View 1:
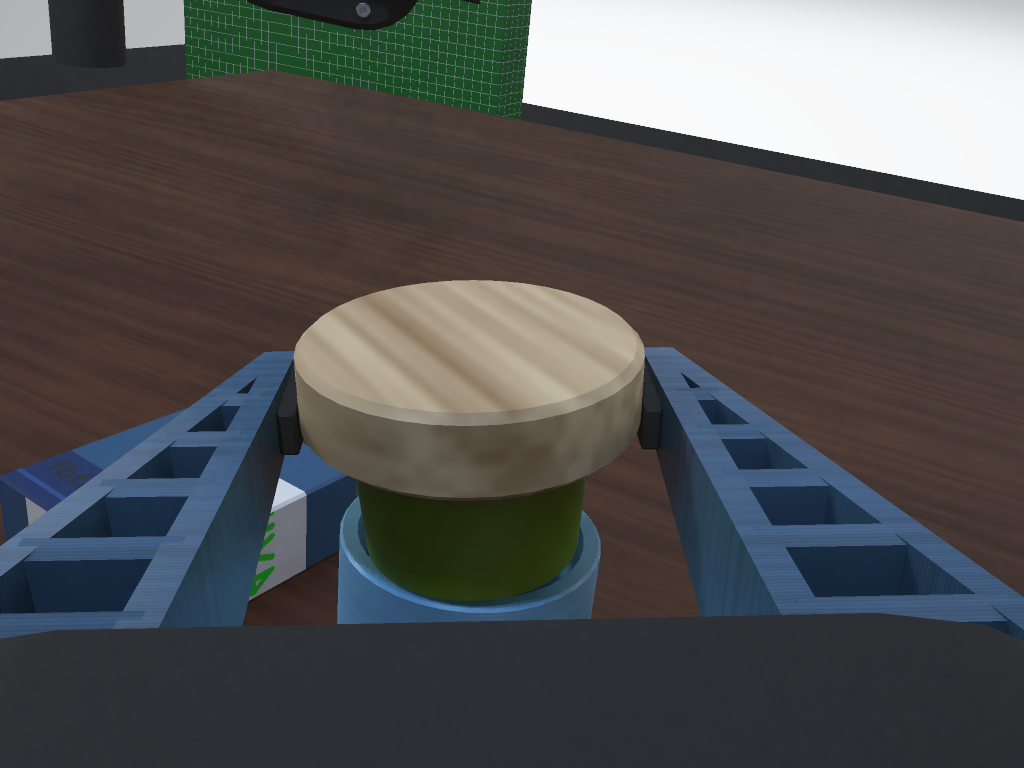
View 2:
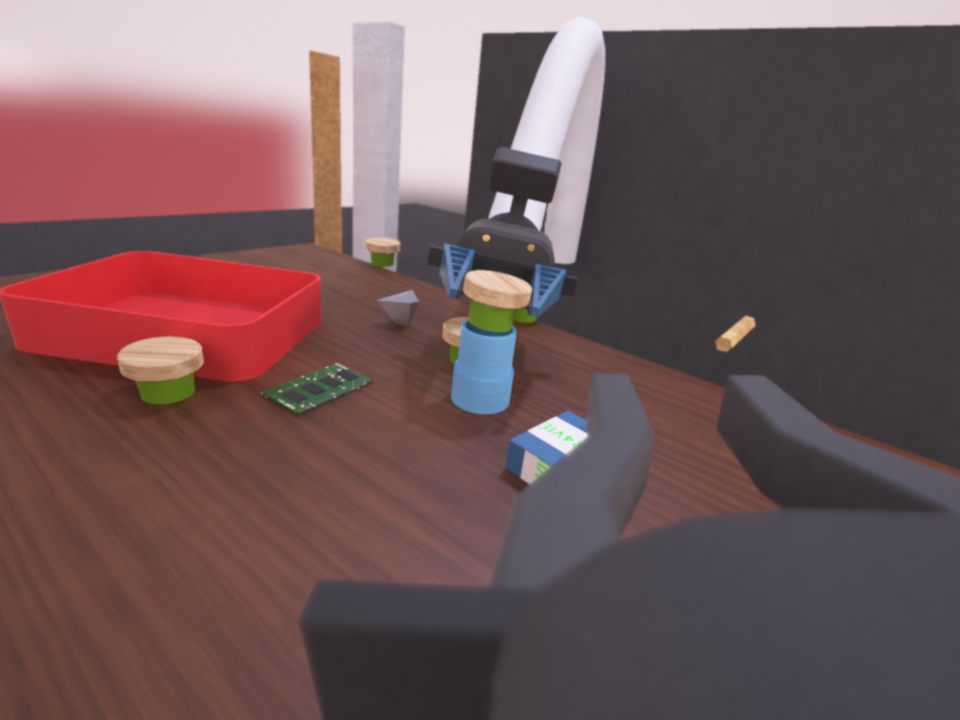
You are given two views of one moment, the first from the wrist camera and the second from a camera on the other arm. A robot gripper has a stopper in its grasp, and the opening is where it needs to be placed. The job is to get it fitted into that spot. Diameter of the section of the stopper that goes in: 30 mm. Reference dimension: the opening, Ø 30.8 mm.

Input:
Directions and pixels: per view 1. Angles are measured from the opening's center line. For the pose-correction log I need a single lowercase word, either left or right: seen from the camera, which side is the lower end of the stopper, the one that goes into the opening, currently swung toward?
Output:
right

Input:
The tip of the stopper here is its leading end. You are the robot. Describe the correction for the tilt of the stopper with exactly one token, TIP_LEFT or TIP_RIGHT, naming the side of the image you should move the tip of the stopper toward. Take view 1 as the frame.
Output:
TIP_LEFT

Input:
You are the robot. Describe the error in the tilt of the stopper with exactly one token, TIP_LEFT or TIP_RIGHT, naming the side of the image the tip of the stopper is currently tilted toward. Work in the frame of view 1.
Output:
TIP_RIGHT

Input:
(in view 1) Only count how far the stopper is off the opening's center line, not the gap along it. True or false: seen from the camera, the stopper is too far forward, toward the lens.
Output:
True
